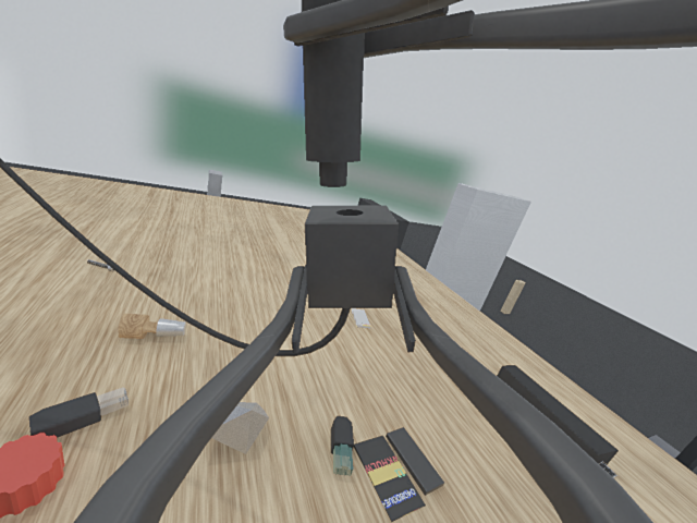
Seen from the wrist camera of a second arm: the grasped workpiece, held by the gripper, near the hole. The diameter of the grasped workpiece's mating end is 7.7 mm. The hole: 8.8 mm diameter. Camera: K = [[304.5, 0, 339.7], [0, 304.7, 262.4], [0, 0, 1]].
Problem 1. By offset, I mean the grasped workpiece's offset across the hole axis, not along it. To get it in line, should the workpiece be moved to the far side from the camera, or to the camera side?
To the far side from the camera, 8.6 mm.
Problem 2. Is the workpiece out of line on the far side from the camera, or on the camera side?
On the camera side, 8.6 mm.
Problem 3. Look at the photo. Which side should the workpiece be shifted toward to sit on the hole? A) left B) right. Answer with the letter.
B
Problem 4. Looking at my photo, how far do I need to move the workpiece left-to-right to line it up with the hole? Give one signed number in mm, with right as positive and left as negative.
+5.0 mm
